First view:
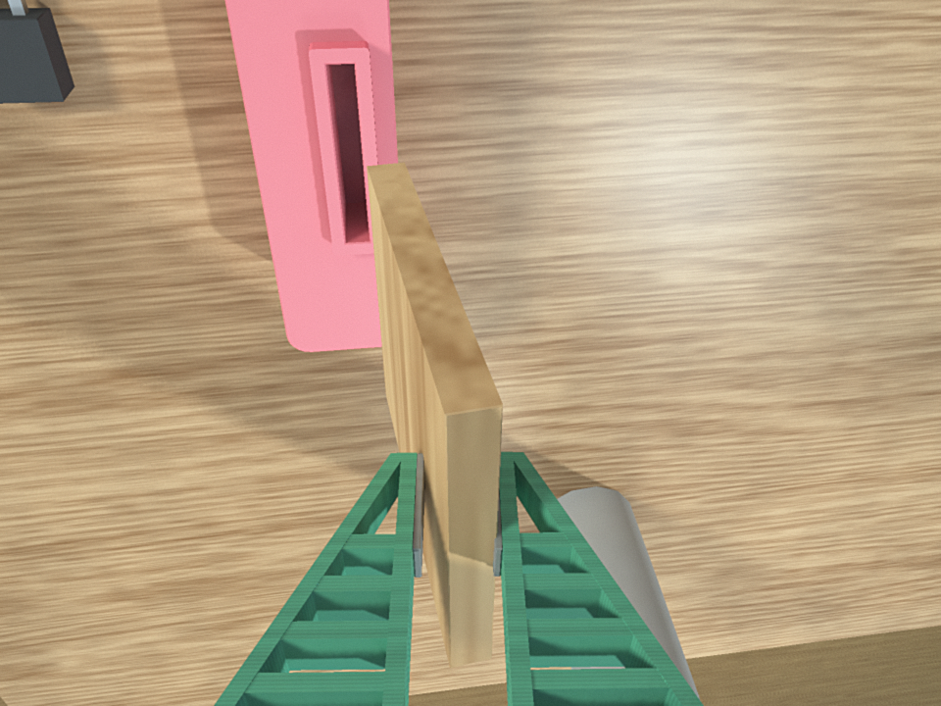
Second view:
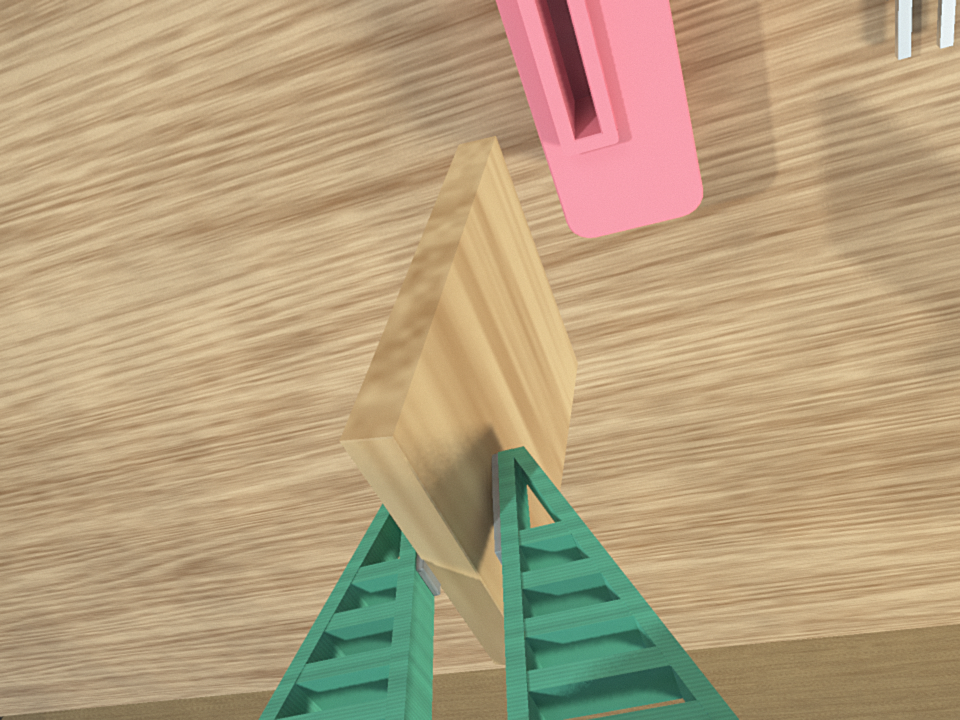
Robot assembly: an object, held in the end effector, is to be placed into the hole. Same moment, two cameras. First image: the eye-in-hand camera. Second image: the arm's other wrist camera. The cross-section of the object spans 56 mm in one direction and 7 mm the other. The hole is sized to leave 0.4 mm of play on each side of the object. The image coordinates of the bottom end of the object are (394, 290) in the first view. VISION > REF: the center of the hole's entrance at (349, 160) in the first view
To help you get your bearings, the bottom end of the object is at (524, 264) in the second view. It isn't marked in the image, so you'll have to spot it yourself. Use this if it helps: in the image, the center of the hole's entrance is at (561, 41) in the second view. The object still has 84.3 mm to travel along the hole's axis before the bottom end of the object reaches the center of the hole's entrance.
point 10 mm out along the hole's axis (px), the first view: (349, 175)
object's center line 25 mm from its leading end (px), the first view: (416, 365)
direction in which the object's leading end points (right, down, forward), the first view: [-0.24, -0.61, 0.76]
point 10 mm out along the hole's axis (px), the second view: (561, 56)
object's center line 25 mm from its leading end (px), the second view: (504, 352)
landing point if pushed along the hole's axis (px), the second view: (537, 87)
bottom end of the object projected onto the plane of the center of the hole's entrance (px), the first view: (380, 127)
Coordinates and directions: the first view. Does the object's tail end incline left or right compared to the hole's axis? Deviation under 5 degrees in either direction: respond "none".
right
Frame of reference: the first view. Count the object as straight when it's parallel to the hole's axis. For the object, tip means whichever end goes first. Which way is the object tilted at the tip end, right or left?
Left
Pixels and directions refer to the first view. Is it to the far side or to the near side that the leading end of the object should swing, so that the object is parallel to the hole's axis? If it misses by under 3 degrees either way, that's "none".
none
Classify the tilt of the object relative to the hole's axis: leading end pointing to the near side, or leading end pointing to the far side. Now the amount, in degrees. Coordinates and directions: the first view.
1 degree to the far side
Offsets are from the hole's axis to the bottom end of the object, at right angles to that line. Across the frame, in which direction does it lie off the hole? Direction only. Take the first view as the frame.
right
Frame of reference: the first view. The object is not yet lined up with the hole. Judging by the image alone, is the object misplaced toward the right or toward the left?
Toward the right
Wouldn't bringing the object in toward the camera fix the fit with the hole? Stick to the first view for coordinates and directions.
No
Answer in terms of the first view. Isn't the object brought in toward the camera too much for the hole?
Yes
